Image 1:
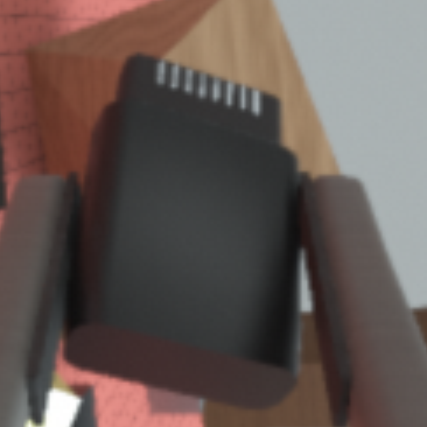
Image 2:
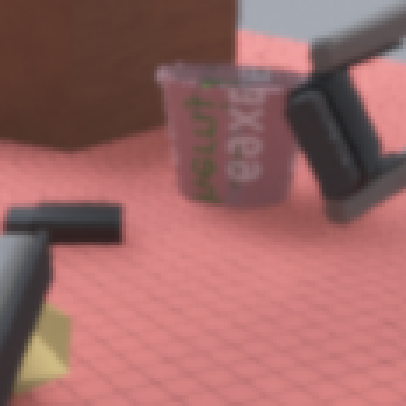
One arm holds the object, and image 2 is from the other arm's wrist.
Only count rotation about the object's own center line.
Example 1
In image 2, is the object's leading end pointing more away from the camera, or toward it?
toward
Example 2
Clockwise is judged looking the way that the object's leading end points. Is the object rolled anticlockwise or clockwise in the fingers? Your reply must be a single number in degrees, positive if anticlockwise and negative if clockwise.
-21
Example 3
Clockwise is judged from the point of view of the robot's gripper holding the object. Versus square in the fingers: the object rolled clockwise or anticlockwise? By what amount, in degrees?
clockwise, 21°
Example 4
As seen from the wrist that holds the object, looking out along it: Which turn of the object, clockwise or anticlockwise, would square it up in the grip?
anticlockwise
